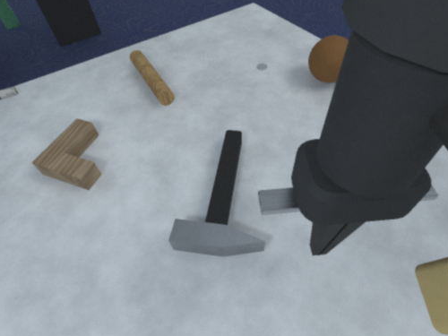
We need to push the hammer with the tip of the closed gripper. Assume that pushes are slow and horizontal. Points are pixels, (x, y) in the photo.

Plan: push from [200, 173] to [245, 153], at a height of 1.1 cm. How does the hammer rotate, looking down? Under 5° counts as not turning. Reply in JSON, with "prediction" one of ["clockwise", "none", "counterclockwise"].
{"prediction": "clockwise"}
